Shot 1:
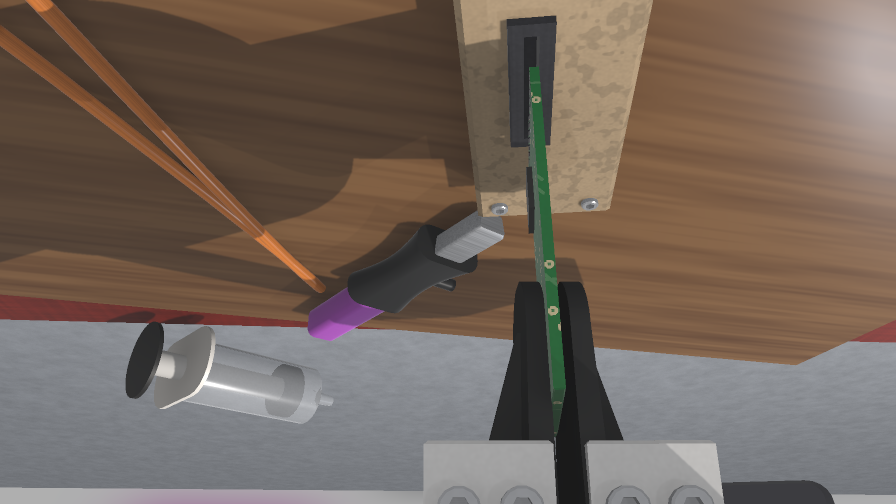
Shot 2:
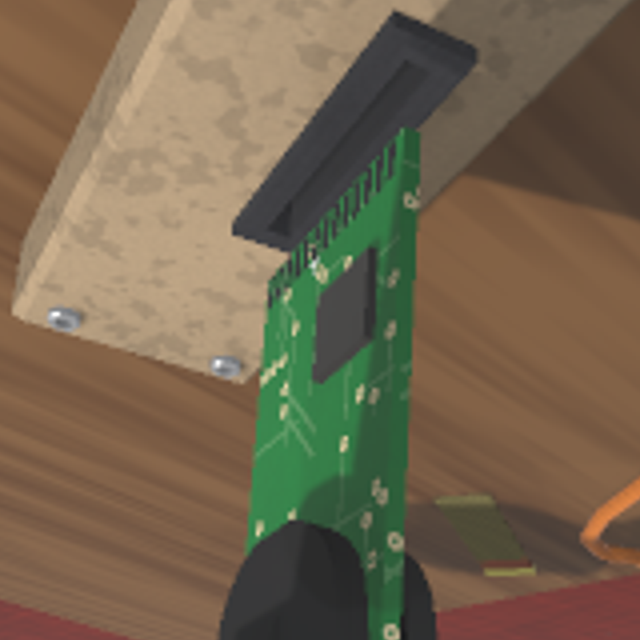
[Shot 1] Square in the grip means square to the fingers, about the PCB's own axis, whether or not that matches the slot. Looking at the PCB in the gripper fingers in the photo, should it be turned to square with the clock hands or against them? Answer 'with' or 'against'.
with
